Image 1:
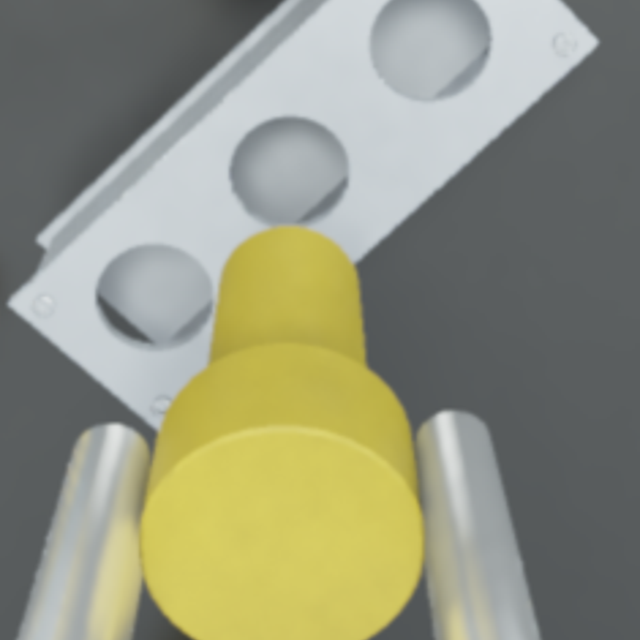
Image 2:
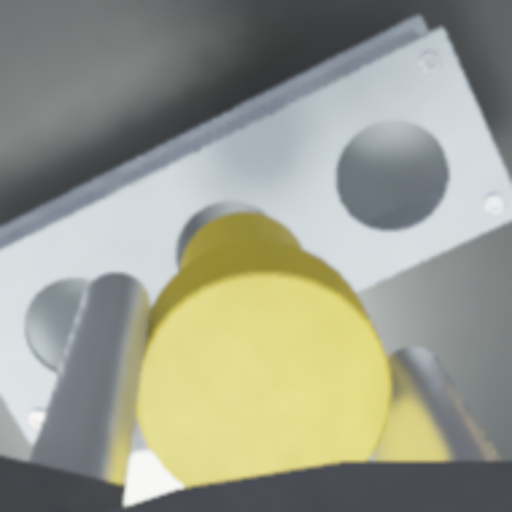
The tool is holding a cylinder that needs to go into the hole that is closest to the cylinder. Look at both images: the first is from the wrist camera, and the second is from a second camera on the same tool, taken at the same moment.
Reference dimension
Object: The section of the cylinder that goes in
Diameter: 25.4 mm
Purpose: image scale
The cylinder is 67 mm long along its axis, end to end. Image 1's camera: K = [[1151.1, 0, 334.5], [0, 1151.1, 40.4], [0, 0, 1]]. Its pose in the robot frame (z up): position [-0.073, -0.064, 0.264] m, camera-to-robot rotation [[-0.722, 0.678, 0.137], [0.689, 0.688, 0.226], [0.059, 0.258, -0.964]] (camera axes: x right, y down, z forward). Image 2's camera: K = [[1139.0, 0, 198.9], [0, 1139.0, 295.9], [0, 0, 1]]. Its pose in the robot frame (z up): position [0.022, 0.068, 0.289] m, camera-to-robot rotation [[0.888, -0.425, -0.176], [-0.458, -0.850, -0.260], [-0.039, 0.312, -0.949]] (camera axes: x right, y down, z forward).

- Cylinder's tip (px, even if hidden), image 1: (288, 285)
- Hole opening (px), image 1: (289, 173)
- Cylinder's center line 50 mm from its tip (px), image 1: (284, 462)
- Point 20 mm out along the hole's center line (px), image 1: (291, 211)
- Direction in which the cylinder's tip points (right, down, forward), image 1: [-0.03, -0.30, 0.95]
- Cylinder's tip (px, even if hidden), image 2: (244, 272)
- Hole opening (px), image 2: (230, 254)
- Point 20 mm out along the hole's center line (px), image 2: (229, 280)
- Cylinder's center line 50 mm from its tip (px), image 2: (257, 355)
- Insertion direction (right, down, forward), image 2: [0.04, -0.31, 0.95]
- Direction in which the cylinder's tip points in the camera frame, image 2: [0.00, -0.28, 0.96]
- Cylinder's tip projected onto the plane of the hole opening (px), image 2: (244, 226)
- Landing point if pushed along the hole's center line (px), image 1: (285, 206)

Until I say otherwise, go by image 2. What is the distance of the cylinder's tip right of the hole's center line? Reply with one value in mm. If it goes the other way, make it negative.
+3.0

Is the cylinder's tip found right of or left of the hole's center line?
Right

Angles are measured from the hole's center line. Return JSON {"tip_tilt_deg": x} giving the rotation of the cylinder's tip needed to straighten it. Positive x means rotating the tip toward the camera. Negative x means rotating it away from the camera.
{"tip_tilt_deg": 2}

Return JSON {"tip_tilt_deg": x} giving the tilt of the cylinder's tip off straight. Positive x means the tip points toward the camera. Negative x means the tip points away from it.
{"tip_tilt_deg": -2}

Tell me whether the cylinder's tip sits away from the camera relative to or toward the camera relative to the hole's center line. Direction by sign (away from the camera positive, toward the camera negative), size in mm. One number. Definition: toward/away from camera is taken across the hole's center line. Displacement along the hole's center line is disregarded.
-6.9

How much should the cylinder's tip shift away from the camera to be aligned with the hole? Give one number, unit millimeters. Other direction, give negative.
+6.9

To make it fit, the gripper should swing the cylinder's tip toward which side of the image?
Right

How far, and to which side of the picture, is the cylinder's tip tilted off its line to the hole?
2° to the left
